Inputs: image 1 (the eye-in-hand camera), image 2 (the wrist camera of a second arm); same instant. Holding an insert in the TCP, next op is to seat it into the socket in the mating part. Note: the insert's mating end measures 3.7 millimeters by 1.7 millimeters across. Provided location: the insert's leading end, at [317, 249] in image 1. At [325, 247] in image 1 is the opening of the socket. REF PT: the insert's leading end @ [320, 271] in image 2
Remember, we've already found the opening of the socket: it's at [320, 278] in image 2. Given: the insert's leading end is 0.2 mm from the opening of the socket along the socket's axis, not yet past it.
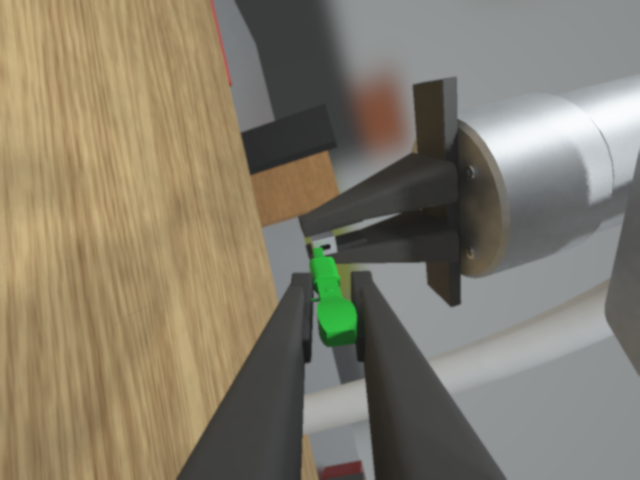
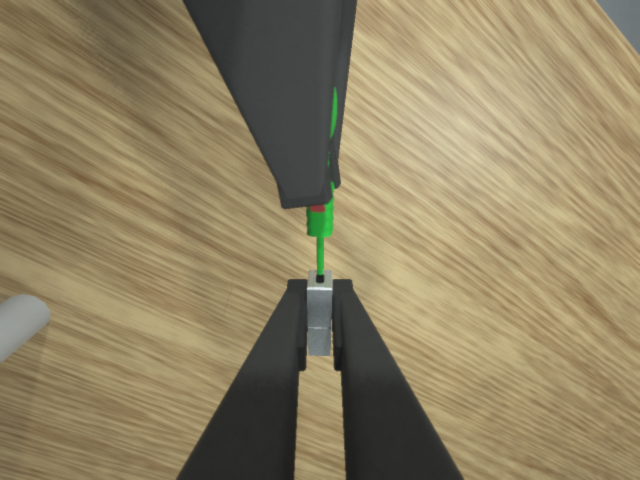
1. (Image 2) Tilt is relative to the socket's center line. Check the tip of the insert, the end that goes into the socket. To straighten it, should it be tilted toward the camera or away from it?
Away from it
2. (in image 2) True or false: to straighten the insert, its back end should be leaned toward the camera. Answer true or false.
true
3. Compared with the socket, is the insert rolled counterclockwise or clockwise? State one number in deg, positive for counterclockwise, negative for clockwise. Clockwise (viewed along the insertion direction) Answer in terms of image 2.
-7
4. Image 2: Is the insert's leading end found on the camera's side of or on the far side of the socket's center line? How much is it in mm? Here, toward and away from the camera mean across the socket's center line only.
Far side, 3 mm
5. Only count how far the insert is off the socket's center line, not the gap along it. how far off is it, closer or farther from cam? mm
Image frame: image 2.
farther, 3 mm
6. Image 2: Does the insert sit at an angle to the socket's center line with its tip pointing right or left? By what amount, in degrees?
0°
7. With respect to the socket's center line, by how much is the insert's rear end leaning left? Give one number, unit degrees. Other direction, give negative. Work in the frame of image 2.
0
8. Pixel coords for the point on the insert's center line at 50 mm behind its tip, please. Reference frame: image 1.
[341, 337]
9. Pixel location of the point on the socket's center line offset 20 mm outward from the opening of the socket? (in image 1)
[335, 272]
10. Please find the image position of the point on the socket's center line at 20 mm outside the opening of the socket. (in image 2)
[320, 214]
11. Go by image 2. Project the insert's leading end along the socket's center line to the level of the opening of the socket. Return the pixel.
[320, 271]
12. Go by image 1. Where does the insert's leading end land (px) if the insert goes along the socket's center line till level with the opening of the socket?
[317, 249]
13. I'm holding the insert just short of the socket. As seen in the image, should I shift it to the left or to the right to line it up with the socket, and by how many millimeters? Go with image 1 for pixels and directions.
To the right, 3 mm
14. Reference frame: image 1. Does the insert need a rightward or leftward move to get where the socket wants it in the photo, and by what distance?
Rightward, 3 mm
